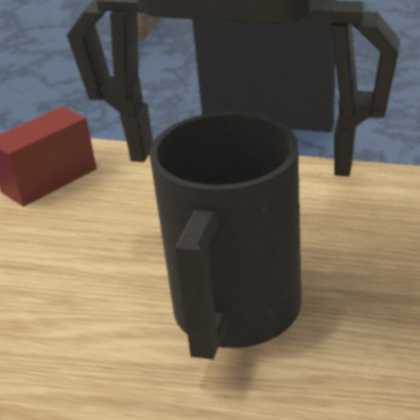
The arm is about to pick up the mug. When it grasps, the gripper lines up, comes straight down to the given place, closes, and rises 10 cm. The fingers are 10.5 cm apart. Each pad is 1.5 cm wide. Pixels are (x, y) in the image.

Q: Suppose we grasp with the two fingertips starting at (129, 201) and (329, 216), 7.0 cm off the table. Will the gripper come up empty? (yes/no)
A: no
